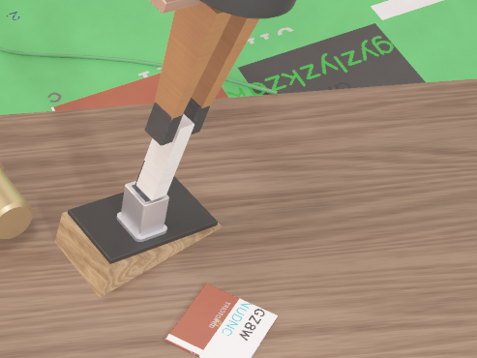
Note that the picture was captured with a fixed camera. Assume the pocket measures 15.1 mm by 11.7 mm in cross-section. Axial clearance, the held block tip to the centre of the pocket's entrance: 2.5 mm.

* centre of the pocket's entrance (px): [147, 190]
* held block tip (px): [150, 189]
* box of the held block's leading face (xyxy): [135, 178, 166, 201]
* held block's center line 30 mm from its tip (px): [166, 149]
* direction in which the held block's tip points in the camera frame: [-0.34, 0.70, 0.63]
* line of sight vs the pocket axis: 50.2°
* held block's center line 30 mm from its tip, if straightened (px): [157, 146]
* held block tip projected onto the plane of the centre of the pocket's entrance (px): [150, 193]
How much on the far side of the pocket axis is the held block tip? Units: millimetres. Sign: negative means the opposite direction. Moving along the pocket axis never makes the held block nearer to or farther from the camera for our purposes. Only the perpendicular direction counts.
-2
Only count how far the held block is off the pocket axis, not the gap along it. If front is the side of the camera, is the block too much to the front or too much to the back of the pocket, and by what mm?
Too much to the front, 2 mm.
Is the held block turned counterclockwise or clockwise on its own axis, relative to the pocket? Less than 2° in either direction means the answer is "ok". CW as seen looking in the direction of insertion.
counterclockwise
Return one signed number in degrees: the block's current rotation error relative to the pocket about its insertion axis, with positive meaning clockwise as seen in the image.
-8.6
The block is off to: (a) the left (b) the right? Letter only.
b
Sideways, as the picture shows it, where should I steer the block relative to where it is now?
Further left
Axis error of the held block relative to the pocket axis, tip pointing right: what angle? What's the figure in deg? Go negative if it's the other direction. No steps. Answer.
-8.8
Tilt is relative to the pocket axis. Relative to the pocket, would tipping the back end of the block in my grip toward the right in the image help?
No
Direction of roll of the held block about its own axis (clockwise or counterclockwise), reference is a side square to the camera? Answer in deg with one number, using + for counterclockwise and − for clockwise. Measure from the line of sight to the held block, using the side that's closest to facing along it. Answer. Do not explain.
-34.4
